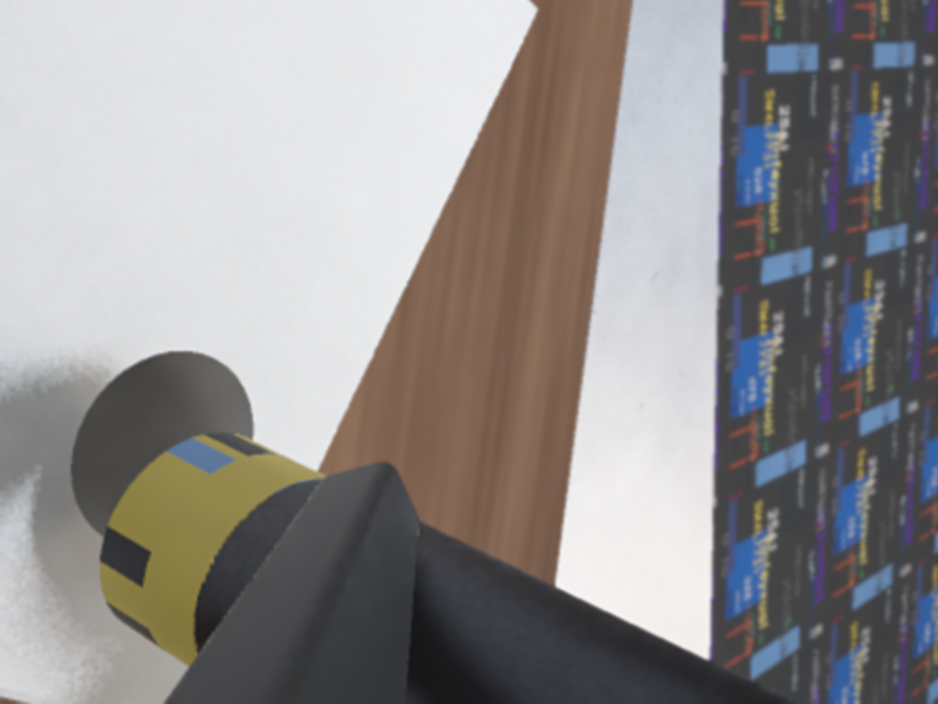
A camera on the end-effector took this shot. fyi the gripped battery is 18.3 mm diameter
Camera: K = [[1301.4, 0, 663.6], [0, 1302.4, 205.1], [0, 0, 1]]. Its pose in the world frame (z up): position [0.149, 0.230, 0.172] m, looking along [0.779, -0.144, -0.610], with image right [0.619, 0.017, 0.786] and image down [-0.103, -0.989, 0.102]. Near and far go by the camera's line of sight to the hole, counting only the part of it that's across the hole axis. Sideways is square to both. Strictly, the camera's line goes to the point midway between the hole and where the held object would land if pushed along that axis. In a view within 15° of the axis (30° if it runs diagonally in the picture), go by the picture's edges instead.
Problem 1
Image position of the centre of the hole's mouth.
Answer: (167, 449)

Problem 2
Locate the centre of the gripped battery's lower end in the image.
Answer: (192, 531)

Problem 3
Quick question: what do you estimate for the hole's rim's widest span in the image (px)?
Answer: 211 px

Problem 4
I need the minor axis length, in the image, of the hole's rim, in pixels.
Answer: 168 px

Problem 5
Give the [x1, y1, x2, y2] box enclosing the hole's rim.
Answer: [71, 350, 253, 548]

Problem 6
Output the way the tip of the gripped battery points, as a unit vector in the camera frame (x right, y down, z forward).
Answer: [-0.81, -0.21, 0.55]

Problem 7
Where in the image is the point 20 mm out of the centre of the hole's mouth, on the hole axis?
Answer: (297, 499)

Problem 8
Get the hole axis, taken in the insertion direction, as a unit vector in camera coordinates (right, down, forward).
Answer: [-0.79, -0.10, 0.61]

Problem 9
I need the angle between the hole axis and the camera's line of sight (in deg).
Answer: 35°

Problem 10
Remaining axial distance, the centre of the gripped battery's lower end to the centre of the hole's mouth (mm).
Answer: 10 mm

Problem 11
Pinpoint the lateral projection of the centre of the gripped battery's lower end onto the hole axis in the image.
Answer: (228, 472)

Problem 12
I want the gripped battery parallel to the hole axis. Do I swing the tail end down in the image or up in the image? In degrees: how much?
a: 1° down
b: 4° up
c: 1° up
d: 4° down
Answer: b

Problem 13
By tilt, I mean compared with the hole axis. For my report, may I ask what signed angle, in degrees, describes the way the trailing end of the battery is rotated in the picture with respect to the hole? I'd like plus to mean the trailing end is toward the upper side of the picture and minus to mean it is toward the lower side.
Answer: -4°

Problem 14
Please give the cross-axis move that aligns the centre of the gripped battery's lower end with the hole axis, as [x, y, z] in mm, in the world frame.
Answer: [3.8, 4.3, 0.0]

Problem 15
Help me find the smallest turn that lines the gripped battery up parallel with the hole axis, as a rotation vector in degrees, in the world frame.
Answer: [-6, -3, 0]

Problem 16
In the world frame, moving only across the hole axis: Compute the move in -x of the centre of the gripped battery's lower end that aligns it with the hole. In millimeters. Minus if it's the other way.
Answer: -4

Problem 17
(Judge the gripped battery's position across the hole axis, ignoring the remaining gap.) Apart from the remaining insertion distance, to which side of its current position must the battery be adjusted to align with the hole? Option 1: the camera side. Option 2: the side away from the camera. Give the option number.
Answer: 2

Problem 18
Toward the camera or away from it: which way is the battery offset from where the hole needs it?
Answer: Toward

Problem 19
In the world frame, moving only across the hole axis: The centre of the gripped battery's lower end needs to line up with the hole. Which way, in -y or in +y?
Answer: +y

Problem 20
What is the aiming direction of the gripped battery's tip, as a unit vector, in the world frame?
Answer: [-0.05, 0.11, -0.99]

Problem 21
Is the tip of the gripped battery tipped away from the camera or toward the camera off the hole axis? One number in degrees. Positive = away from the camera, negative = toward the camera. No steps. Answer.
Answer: -6

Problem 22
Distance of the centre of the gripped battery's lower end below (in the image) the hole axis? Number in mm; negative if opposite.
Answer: 6

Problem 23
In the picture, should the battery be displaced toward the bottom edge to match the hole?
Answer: No
